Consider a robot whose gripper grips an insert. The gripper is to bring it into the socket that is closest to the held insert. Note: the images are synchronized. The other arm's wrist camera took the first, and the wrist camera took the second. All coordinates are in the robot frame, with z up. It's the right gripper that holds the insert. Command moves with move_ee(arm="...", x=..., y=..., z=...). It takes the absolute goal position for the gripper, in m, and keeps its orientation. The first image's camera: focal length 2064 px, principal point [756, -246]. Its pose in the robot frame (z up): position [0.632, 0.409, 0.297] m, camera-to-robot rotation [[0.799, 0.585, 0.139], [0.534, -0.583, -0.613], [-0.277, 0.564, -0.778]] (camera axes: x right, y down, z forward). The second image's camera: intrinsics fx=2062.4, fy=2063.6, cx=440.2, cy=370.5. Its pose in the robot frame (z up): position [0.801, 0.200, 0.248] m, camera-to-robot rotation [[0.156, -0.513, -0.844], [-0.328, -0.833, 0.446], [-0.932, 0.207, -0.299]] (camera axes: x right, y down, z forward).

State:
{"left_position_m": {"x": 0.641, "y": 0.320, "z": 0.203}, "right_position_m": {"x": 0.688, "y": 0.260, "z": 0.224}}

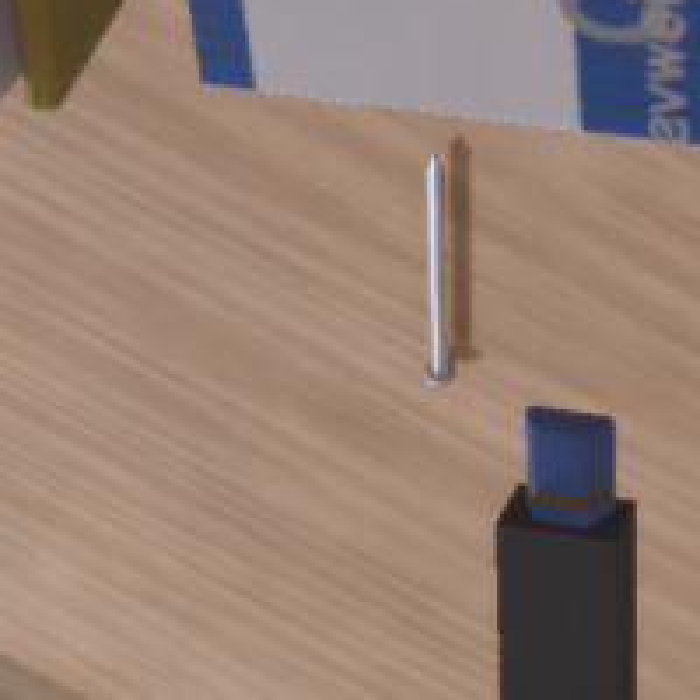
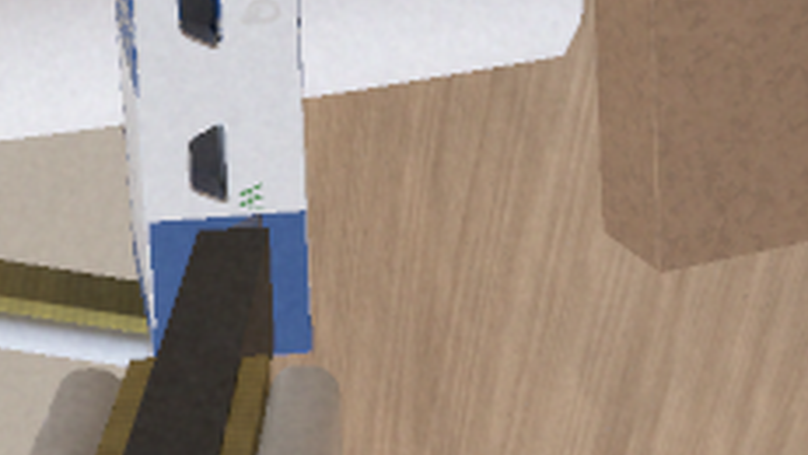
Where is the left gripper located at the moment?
{"x": 0.641, "y": 0.320, "z": 0.203}
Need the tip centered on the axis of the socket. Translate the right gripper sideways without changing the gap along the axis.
move_ee(arm="right", x=0.687, y=0.259, z=0.224)
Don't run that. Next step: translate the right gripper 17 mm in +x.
move_ee(arm="right", x=0.705, y=0.260, z=0.224)
